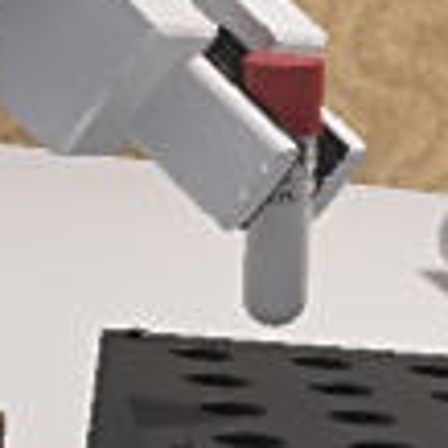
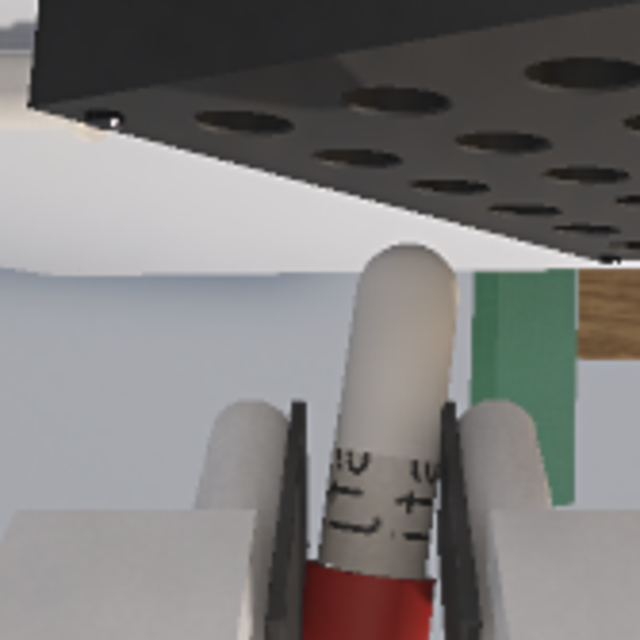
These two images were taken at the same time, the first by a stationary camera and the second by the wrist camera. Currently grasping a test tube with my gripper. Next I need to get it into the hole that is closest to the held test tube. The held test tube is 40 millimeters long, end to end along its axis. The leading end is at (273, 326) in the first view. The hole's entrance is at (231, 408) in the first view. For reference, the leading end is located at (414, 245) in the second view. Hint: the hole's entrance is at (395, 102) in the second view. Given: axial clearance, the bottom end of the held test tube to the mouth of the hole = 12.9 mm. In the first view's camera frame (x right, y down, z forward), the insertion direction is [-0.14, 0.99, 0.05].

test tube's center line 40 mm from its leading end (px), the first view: (284, 61)
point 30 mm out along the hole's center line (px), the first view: (257, 210)
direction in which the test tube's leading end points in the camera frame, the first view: [-0.07, 0.99, 0.13]
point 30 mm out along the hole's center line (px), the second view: (380, 429)
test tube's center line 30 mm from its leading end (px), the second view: (370, 574)
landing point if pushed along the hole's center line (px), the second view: (419, 113)
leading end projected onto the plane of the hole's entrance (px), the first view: (262, 410)
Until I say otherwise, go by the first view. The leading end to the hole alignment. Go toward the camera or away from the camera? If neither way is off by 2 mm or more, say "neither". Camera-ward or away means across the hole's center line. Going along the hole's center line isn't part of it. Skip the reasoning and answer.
neither
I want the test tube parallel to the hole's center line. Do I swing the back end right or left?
right
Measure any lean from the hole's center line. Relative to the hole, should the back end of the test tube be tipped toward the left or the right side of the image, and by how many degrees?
Toward the right side, 5 degrees
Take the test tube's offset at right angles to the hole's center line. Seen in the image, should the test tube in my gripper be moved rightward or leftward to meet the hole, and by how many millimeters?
Leftward, 4.6 mm
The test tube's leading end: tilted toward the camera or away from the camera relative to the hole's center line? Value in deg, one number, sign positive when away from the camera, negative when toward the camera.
3
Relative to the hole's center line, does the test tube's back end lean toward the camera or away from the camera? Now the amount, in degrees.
toward, 3 deg
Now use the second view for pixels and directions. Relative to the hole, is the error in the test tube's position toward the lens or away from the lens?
Away from the lens
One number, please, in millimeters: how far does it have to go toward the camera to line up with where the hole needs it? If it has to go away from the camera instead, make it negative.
+4.0 mm
